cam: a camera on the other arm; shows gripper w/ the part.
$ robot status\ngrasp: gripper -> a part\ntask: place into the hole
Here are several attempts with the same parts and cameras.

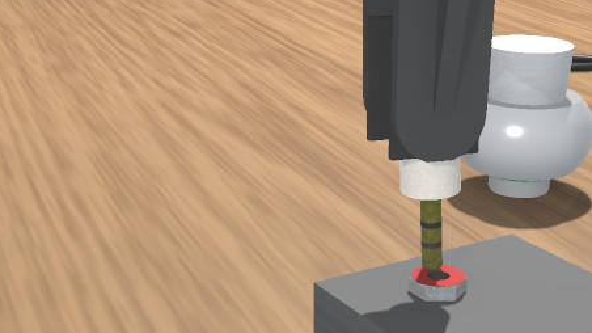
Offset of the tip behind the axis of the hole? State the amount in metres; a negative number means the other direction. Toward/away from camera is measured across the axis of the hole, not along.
0.0028
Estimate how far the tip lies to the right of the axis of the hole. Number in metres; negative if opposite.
-0.0011
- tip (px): x=432, y=267
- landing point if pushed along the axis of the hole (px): x=432, y=268

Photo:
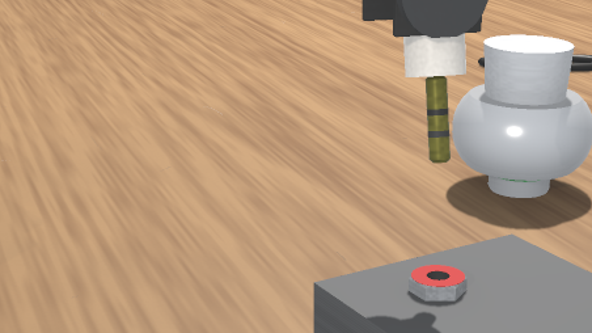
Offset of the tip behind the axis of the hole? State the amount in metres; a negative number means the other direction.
0.0049
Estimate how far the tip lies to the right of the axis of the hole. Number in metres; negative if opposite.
-0.0005
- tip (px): x=440, y=162
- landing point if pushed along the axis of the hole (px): x=435, y=264

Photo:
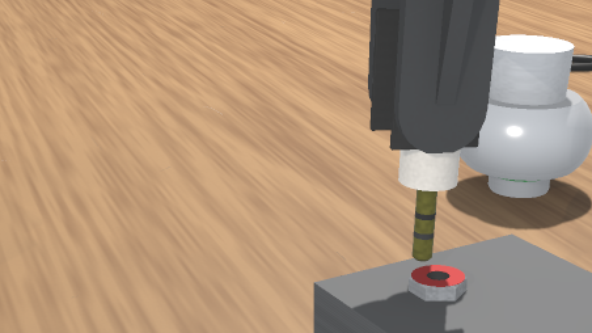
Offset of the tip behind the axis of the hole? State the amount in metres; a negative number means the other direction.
0.0066
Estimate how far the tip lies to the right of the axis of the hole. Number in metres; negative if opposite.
-0.0028
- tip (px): x=421, y=258
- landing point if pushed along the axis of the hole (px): x=421, y=259

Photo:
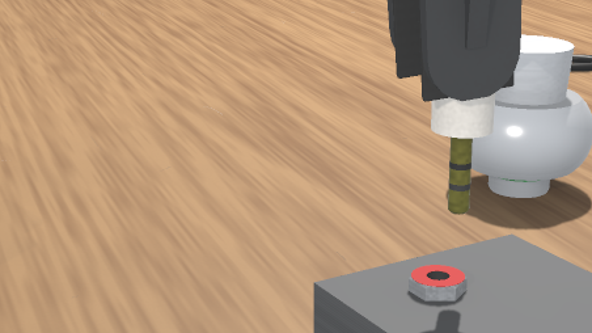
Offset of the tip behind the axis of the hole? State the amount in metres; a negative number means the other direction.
0.0013
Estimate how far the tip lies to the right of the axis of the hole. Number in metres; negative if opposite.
0.0028
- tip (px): x=458, y=211
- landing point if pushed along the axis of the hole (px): x=455, y=273

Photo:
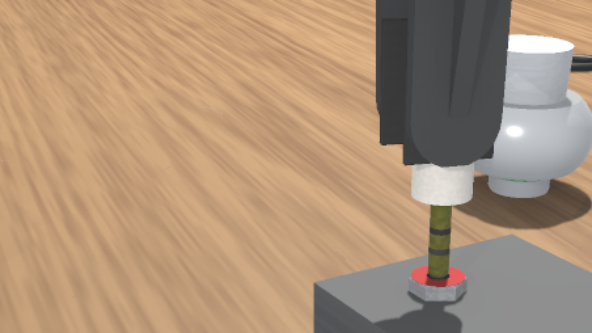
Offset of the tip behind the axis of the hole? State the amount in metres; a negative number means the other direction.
0.0000
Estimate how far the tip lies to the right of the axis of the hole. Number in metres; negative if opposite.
0.0000
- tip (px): x=438, y=275
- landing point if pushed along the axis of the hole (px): x=438, y=275

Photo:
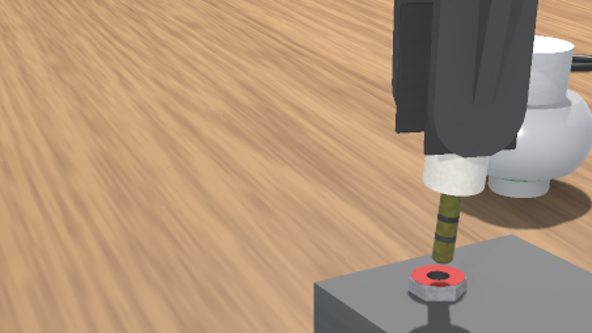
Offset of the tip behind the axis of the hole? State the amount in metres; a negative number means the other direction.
-0.0013
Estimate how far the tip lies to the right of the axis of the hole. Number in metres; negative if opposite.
0.0005
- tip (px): x=441, y=260
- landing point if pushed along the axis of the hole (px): x=441, y=279

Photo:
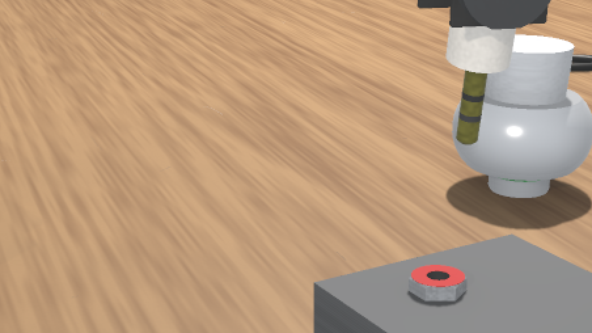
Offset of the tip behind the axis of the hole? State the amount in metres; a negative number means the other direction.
0.0016
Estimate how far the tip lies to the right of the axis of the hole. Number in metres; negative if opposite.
0.0035
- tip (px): x=466, y=141
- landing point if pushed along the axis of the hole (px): x=459, y=272
